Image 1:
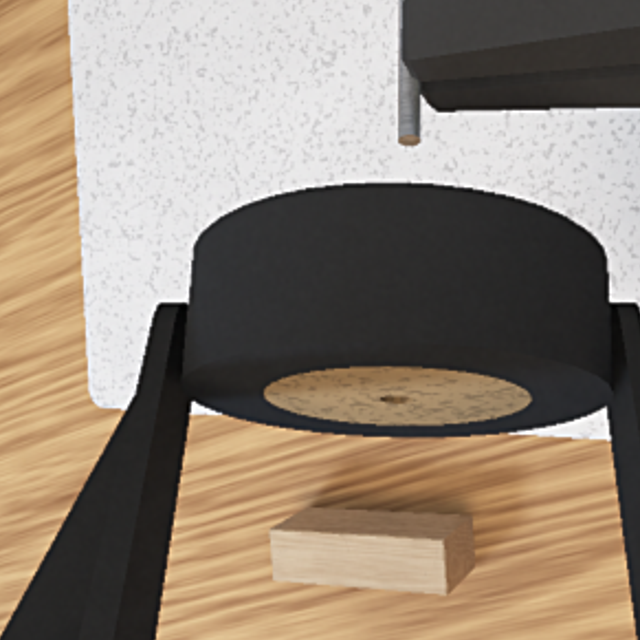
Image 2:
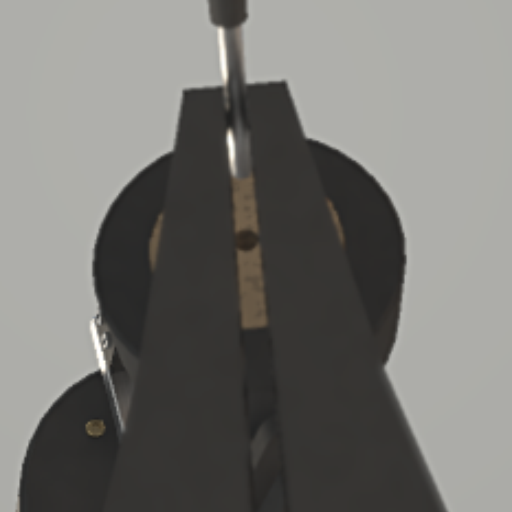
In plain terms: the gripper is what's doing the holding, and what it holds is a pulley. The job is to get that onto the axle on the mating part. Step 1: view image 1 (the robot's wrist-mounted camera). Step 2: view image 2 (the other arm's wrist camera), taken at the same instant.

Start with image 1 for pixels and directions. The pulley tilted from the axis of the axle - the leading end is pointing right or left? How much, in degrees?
Right, 1 degree
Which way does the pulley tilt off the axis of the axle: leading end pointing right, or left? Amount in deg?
Right, 1 degree
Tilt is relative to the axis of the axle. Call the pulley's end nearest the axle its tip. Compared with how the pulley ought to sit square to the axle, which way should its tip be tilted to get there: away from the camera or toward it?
Away from the camera
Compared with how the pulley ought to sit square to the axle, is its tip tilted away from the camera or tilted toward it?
Toward it
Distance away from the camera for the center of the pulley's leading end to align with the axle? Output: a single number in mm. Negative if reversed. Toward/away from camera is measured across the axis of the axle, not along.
0
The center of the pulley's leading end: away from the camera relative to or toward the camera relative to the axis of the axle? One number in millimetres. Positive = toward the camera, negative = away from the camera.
0
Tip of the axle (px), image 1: (409, 140)
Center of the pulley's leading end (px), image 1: (400, 266)
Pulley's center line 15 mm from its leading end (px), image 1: (398, 368)
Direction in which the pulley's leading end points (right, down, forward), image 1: [0.02, -0.96, 0.29]
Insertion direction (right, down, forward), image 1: [0.00, -0.95, 0.33]
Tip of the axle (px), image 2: (241, 171)
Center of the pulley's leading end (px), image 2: (245, 240)
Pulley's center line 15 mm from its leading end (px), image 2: (251, 284)
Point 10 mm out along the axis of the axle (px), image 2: (245, 209)
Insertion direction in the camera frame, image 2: [-0.08, -0.73, -0.68]
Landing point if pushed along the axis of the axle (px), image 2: (239, 166)
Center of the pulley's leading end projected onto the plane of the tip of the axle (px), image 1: (401, 140)
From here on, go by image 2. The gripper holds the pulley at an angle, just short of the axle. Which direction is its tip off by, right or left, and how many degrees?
Left, 2 degrees
